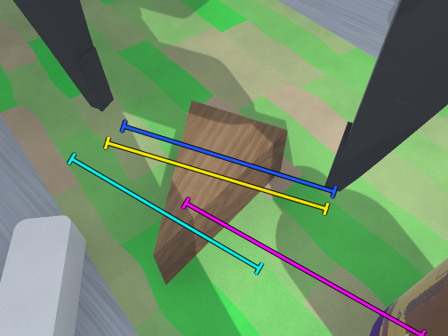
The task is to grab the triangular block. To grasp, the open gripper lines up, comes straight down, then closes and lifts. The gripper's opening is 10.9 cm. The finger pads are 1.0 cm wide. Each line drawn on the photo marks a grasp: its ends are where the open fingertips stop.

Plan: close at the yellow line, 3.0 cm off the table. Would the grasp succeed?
Yes
